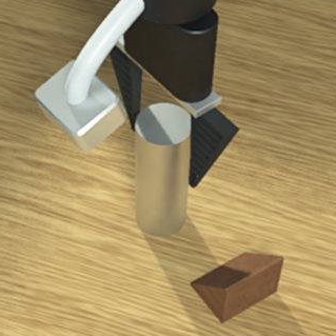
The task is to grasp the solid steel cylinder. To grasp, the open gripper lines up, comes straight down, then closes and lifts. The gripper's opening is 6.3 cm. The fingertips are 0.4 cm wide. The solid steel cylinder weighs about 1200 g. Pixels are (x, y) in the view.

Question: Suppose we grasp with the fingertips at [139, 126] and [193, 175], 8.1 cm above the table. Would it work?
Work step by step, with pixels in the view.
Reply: Way in: clear.
The fingers overlap it by 3.0 cm from their tips.
Width at the pads: 4.1 cm
Once gripped, the pads press on it head-on.
Weight: about 1200 g
Center of mass: [162, 172], 0.2 cm horizontally from the middle of where it's gripped
The pads can hold that.
Answer: Yes
